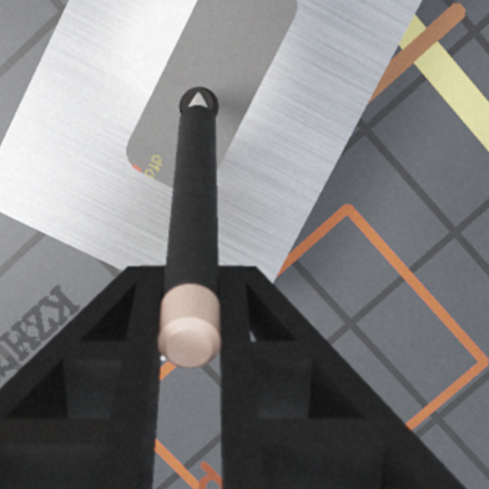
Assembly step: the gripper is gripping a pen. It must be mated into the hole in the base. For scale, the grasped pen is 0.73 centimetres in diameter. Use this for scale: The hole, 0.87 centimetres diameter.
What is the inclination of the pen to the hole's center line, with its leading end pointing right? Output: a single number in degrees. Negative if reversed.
2
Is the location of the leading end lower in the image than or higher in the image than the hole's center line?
higher
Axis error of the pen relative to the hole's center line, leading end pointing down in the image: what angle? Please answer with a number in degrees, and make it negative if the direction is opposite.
-18
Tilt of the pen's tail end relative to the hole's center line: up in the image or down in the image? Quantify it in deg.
18° down
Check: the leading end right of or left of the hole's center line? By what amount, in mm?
0 mm
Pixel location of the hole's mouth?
[199, 106]
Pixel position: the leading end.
[198, 94]
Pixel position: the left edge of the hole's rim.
[179, 106]
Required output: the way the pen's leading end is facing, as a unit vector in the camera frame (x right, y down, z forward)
[0.00, -0.46, 0.89]
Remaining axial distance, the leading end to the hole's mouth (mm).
Hard to tell from nearly end-on: roughly 0 to 8 mm. A look from the side would settle it.
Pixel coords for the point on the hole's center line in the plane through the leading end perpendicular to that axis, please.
[199, 106]
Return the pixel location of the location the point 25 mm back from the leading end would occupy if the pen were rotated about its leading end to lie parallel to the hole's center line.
[200, 95]
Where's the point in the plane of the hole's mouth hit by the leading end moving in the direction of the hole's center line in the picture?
[198, 94]
